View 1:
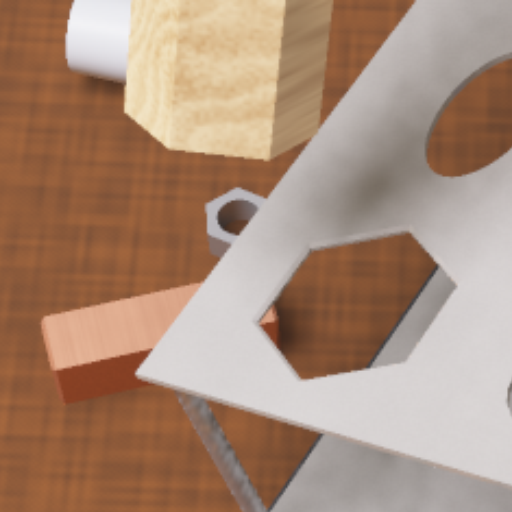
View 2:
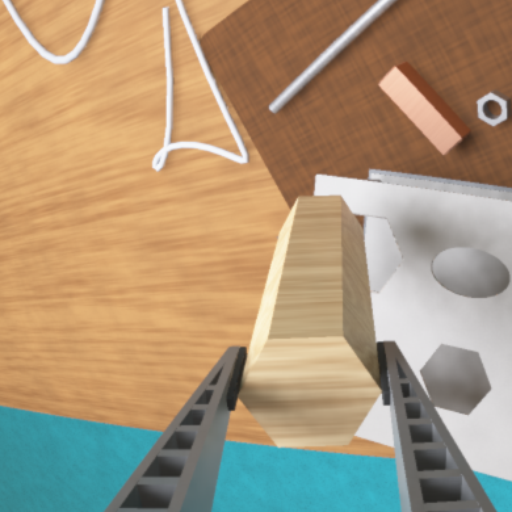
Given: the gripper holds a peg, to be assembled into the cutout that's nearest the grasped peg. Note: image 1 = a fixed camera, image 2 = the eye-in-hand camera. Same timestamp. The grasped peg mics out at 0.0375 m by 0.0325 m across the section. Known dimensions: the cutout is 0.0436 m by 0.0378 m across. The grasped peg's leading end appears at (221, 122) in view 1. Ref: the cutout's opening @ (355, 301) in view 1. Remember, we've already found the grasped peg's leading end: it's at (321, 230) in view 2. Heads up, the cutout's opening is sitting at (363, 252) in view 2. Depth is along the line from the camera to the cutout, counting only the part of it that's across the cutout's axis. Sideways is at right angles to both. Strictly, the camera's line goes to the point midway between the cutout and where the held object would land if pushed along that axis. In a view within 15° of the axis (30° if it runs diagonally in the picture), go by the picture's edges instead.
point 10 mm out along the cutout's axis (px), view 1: (340, 268)
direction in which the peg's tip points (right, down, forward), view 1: [-0.16, 0.85, 0.51]
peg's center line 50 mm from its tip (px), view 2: (318, 268)
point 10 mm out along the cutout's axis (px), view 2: (354, 255)
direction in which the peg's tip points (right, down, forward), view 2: [-0.03, -0.37, 0.93]
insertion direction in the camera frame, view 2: [0.46, -0.15, 0.87]
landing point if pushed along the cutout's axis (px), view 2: (367, 223)
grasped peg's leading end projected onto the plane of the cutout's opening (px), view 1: (298, 283)
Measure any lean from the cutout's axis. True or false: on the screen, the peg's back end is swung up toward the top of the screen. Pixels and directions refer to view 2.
False
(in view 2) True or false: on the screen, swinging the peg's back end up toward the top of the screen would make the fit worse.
False
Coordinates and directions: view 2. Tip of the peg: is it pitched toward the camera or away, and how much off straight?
Away, 26.0°
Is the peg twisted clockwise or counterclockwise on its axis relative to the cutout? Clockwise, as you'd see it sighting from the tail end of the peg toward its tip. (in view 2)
counterclockwise
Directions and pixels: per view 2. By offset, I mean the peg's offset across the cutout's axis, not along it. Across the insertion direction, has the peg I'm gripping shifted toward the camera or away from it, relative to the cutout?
It has shifted toward the camera.
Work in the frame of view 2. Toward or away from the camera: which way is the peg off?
Toward the camera
